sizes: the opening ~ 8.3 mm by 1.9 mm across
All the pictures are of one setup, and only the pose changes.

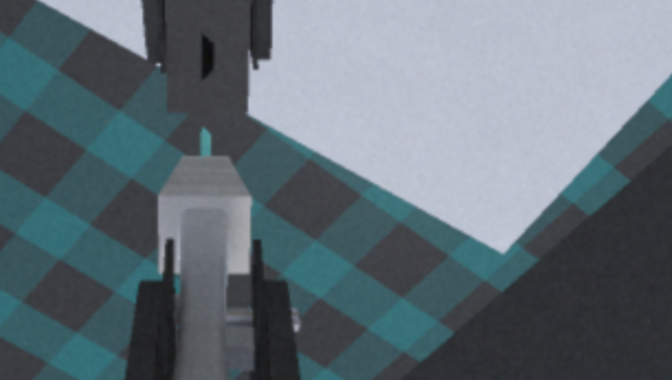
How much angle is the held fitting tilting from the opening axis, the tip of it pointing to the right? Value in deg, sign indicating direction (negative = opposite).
0
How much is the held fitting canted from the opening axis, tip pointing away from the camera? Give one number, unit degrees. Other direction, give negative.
0
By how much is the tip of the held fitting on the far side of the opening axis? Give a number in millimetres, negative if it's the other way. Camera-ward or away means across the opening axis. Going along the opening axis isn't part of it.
0
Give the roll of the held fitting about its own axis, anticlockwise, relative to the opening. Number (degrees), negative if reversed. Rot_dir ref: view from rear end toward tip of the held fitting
0
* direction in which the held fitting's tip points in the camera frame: [0.00, -0.46, 0.89]

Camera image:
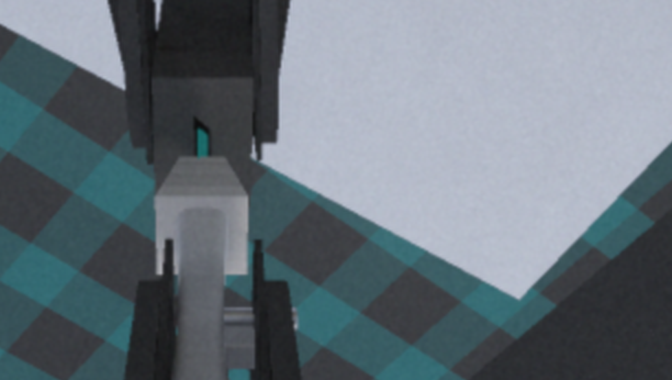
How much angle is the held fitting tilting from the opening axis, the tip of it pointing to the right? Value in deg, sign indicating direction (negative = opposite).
0
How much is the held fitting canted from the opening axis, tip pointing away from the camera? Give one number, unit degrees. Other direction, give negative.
0
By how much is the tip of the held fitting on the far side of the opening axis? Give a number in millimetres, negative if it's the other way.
0
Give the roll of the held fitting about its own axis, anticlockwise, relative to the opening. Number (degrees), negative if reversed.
0
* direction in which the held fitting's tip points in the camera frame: [-0.01, -0.46, 0.89]

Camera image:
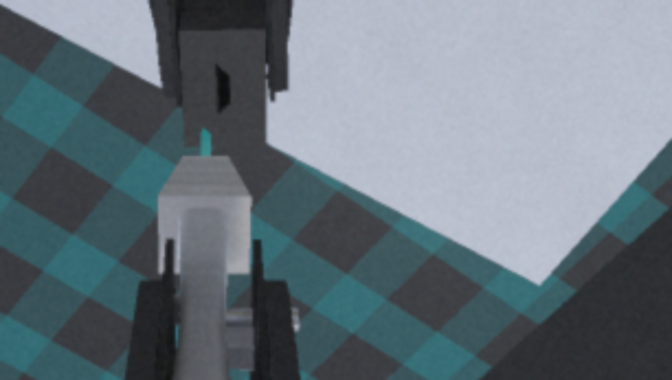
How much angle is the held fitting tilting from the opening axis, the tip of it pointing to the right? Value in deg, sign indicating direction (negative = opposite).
-1
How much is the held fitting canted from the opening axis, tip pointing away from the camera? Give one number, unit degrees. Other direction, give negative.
-2
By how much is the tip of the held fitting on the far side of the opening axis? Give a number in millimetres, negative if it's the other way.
-3
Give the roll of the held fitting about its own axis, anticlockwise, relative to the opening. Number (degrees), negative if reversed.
-2
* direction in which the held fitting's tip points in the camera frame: [0.00, -0.46, 0.89]

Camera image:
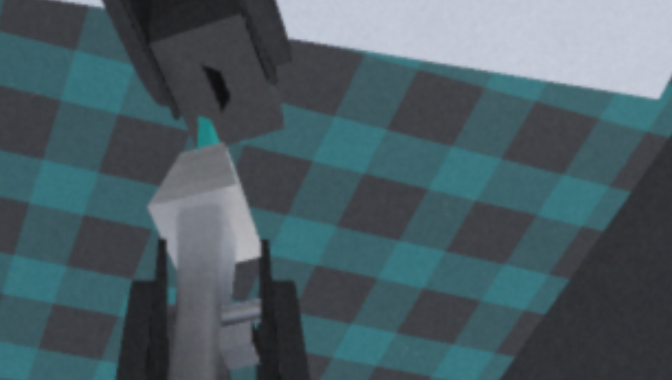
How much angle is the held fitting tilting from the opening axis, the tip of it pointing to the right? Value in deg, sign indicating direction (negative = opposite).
3
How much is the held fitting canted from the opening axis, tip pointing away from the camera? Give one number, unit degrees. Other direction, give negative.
1
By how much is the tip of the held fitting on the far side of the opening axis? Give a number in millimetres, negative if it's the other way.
0
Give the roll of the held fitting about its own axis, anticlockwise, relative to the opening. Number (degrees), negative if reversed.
-1
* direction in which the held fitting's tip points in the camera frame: [0.02, -0.53, 0.85]

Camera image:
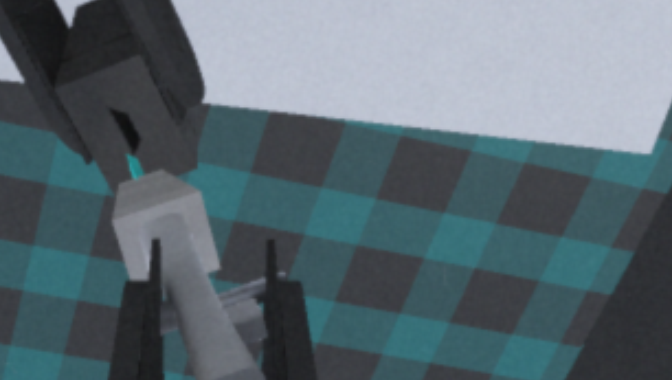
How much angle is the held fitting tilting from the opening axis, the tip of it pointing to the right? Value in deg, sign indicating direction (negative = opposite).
-13
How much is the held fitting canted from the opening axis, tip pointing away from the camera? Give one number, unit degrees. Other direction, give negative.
8
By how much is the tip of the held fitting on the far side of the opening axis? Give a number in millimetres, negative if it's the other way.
0
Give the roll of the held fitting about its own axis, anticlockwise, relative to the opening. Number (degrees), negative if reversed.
-11
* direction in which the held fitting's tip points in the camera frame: [-0.26, -0.35, 0.90]

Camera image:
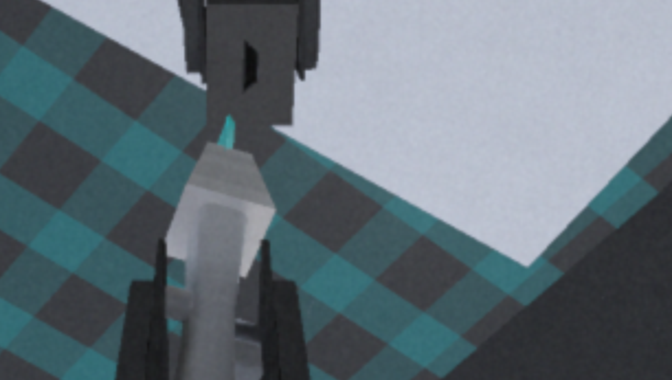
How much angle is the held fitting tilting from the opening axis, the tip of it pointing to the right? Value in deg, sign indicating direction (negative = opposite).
4
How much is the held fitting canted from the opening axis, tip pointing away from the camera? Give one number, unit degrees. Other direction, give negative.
-4
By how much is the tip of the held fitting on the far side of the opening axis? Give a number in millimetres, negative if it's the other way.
0
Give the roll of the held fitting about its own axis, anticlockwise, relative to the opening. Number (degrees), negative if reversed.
-17
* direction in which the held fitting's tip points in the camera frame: [0.06, -0.53, 0.85]

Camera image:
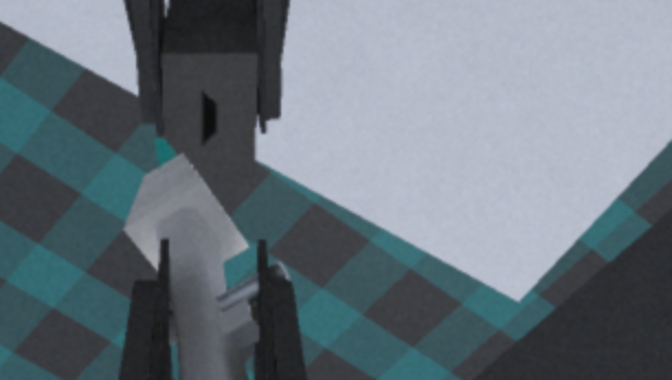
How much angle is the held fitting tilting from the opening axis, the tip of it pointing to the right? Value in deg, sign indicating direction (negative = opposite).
-8
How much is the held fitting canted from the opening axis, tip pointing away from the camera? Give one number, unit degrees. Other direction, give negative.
1
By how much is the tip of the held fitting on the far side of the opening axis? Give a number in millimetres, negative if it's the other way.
1
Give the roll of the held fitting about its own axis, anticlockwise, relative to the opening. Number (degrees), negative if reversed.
31
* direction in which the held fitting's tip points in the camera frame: [-0.14, -0.44, 0.89]

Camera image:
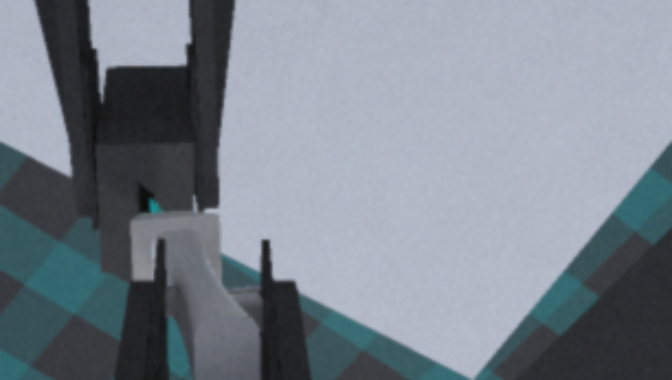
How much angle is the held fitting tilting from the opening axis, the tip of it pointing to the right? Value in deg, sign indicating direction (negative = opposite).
-7
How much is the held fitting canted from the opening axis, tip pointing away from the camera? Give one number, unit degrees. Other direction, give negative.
15
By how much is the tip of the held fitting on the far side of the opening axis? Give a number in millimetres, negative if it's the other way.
1
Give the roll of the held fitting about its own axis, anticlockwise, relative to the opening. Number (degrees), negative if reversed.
0
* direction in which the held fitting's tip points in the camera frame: [-0.19, -0.12, 0.98]
